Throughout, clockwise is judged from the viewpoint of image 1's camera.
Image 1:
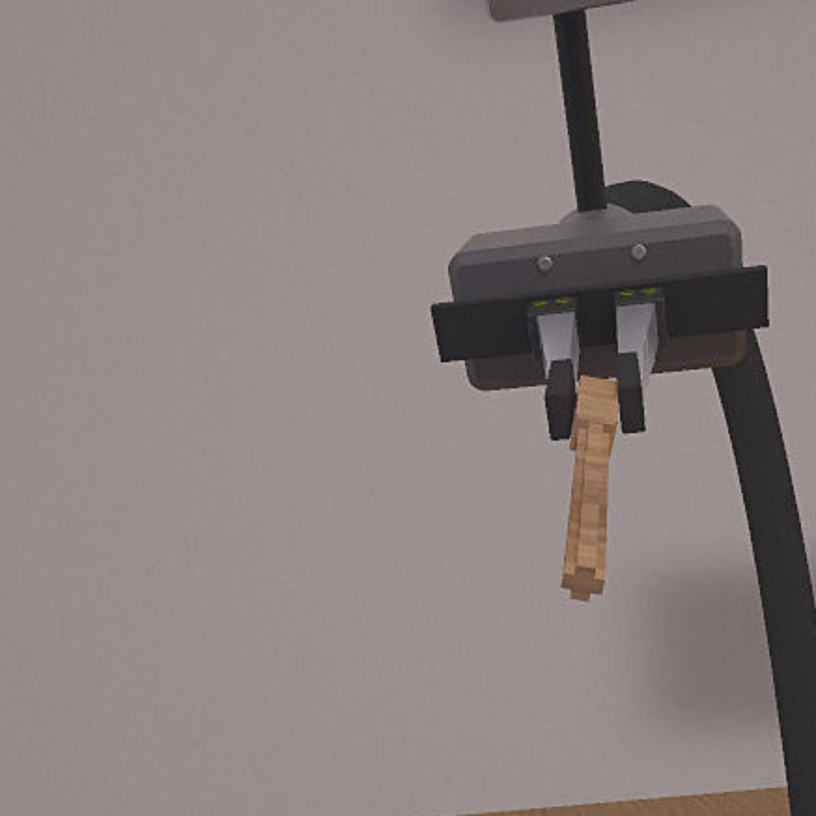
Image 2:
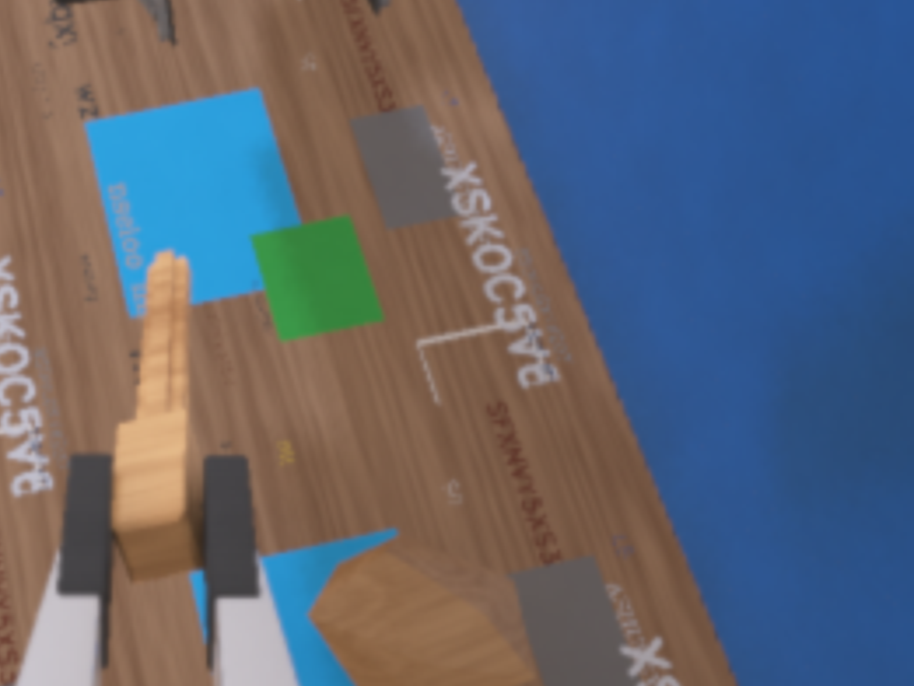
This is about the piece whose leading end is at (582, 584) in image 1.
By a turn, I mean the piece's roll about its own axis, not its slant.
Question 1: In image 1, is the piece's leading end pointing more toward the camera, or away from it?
toward

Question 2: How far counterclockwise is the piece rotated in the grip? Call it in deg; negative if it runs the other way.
-17
